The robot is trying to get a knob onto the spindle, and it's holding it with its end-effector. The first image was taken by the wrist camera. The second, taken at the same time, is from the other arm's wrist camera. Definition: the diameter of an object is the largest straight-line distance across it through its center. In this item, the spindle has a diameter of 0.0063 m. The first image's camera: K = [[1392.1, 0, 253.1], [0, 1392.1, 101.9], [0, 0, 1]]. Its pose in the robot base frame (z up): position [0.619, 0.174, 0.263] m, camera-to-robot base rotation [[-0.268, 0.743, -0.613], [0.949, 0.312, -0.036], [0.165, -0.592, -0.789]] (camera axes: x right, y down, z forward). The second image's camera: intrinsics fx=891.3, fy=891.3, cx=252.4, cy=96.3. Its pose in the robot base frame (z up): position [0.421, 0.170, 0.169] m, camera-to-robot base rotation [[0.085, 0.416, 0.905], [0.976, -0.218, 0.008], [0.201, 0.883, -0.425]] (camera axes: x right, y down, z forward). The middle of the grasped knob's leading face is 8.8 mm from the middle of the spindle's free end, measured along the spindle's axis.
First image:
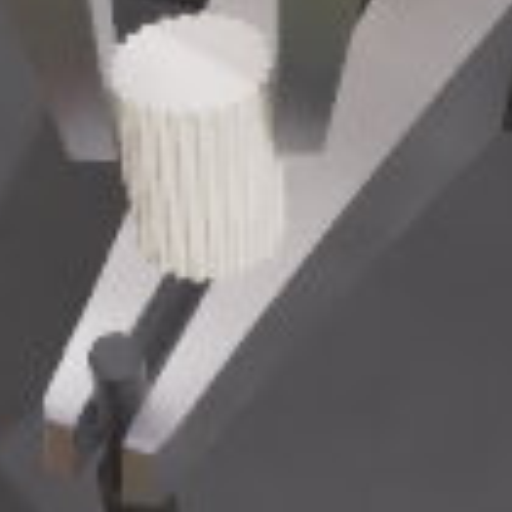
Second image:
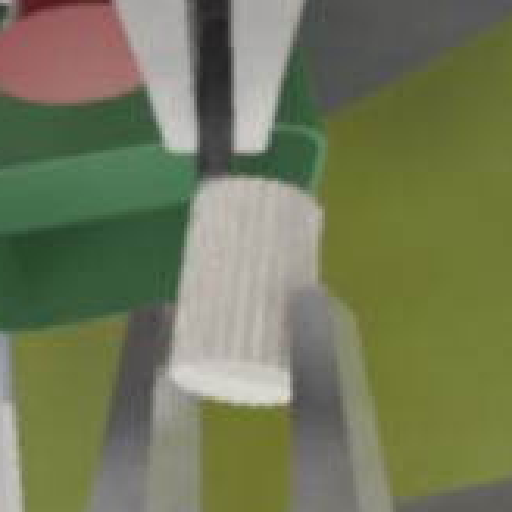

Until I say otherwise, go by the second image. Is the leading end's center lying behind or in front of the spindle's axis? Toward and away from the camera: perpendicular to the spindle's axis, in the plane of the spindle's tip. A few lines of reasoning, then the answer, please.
The second image: leading end at [257, 208], spindle at [214, 184]
The first image: leading end at [210, 226], spindle at [114, 352]
Let g be the gap along the axis, d the offset away from the second image's camera, and s the offset to the right in the second image
s ≈ 6.1 mm
In the second image it looks 3.1 mm out along the axis: 0.93 g + 0.36 d - 0.01 s = 3.1
In the first image it looks 11.6 mm out along the axis: 0.54 g - 0.7 d - 0.47 s = 11.6
Solving: g = 8.8 mm, d = -13.9 mm
So: In front
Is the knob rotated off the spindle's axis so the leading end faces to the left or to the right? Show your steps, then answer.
Leading end at [257, 208]
20 mm back along its center line: [241, 355]
If it were straight, that would be at [257, 361]
The difference has a component of 16.7 px to the left
At about 8.16 px/mm, that's 16.7 / 8.16 = 2.0 mm
Its rear end leans asin(2.0 / 20) = 6° that way, so its leading end points to the right
So: Right
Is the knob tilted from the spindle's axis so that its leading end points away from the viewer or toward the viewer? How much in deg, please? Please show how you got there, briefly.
If it were straight, the knob would be seen about 70° from end-on
It's seen about 63° from end-on
Its rear end leans 70 - 63 = 7° toward the viewer, so its leading end points away from the viewer
So: 7 degrees away
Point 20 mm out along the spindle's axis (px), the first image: [96, 246]
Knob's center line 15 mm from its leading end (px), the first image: [198, 124]
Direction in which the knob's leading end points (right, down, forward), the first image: [0.06, 0.77, 0.63]
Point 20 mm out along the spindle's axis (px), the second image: [211, 316]
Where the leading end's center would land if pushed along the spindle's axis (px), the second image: [256, 148]
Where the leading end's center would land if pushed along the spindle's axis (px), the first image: [213, 271]
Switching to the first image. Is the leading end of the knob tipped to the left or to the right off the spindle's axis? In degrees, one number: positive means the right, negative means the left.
+1
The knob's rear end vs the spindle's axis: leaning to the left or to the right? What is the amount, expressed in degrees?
1 degree left
